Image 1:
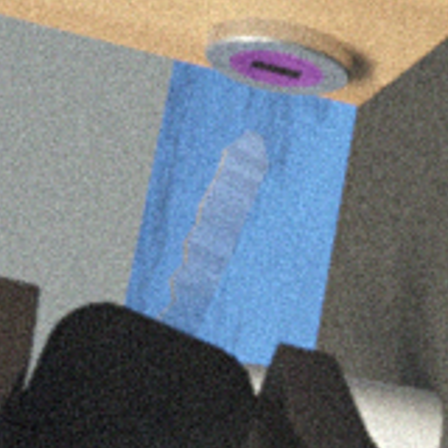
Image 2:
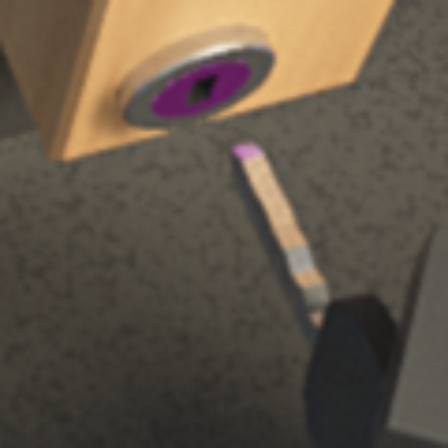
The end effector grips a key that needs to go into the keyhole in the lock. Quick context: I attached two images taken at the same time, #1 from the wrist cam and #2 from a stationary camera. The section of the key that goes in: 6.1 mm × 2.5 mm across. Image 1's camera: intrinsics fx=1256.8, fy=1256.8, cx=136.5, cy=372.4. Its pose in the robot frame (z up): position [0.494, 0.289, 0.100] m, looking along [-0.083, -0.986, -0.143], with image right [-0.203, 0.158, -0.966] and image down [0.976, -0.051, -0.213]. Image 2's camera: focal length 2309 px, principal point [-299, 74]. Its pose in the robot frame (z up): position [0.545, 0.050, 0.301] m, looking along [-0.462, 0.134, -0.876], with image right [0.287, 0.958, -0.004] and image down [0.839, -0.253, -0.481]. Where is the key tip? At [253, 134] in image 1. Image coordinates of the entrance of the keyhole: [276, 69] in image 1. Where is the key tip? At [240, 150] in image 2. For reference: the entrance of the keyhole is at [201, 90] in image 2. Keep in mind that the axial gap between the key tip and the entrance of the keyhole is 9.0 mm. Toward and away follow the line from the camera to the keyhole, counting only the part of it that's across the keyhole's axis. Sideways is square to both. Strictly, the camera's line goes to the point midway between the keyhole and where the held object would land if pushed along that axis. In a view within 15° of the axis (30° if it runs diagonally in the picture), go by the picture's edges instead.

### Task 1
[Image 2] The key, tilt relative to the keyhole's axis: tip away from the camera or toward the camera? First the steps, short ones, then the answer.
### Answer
If it were straight, the key would be seen about 69° from end-on
It's seen about 58° from end-on
Its back end leans 69 - 58 = 11° toward the camera, so its tip points away from the camera
Answer: Away
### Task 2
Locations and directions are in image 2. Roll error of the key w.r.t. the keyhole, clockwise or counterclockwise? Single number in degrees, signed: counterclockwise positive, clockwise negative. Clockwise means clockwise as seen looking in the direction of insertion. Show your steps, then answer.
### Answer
Across its tip, its midline runs from [230, 153] to [251, 148]
Matched to the keyhole, that would run from [230, 153] to [251, 148]
So it's rolled about 0°
Answer: 0
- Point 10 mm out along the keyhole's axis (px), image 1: [260, 146]
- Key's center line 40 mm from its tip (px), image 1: [127, 433]
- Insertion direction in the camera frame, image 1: [0.20, -0.98, 0.08]
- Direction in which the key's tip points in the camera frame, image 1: [0.39, -0.92, 0.04]
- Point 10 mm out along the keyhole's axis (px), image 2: [235, 165]
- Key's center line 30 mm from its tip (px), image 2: [344, 373]
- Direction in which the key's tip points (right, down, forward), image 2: [-0.21, -0.75, 0.63]
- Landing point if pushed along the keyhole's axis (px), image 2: [209, 83]
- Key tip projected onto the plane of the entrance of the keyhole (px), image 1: [267, 64]
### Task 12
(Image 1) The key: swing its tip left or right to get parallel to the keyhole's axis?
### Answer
Left
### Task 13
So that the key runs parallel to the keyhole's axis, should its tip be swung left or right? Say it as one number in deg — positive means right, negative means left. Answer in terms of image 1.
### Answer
-11
